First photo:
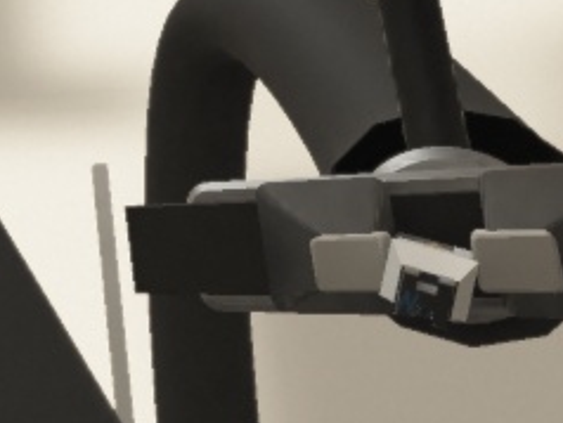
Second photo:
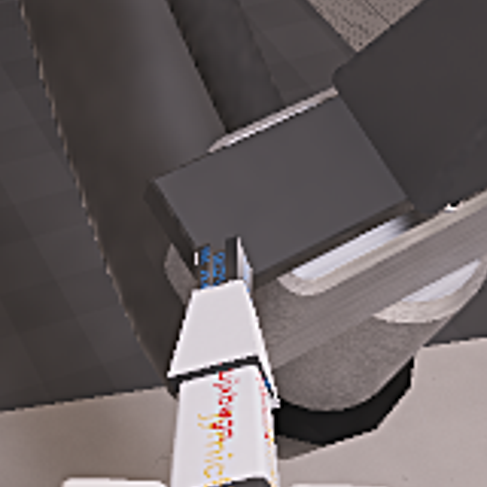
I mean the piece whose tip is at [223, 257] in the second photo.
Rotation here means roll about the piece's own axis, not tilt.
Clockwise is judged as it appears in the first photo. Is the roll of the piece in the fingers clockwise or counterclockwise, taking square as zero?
clockwise

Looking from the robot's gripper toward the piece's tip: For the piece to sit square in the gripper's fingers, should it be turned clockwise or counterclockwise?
clockwise

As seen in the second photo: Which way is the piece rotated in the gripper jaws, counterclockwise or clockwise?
counterclockwise
